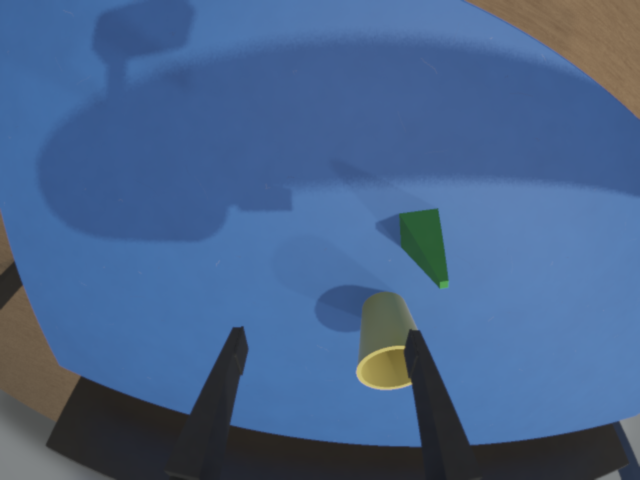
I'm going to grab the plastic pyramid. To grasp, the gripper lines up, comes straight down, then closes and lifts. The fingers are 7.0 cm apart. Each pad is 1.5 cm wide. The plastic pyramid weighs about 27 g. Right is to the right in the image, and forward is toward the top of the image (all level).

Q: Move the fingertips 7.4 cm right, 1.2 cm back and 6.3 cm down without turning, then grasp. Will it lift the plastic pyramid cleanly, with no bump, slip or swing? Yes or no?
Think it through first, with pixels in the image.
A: Open fingertips: [391, 275] and [492, 274]
Their height above the table: 6.8 cm
Way in: clear.
The fingers overlap it by 0.4 cm from their tips.
Width at the pads: 0.7 cm
Once gripped, the pads press on it about 10° from head-on.
Weight: about 27 g
Center of mass: [425, 242], 0.1 cm horizontally from the middle of where it's gripped
The pads can hold that.
Answer: Yes

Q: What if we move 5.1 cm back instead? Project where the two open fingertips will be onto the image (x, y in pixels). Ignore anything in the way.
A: [261, 396] and [388, 399]

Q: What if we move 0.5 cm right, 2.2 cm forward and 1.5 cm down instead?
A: [257, 277] and [419, 279]

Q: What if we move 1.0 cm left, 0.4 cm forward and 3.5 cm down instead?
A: [240, 279] and [376, 282]

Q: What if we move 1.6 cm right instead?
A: [281, 339] and [439, 338]
